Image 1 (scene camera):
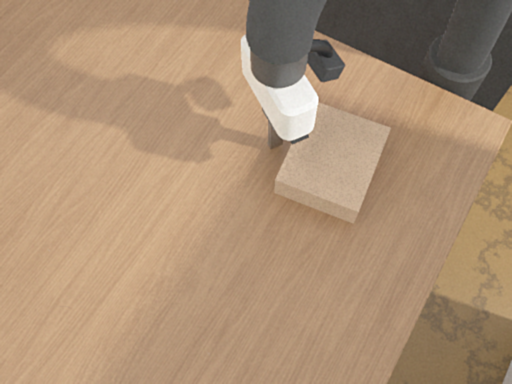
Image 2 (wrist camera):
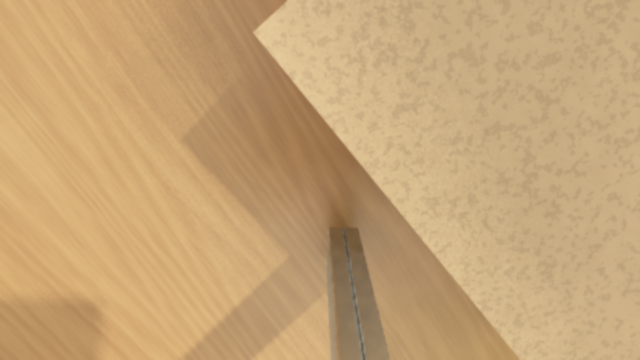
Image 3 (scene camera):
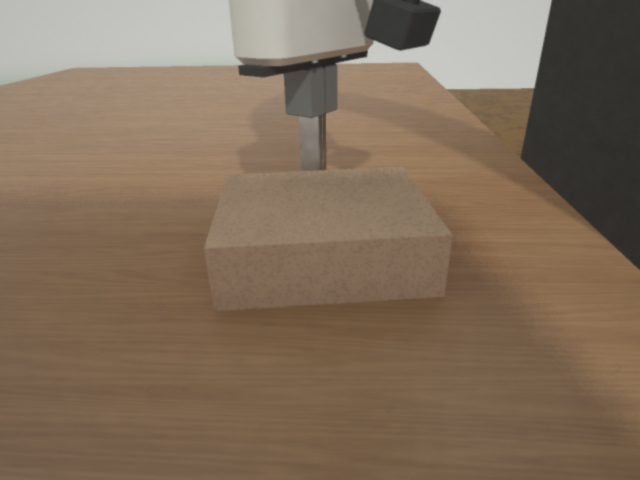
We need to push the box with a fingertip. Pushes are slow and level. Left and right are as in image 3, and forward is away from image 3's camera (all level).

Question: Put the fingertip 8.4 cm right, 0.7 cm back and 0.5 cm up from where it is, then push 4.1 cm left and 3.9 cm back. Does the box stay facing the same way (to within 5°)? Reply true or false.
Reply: true
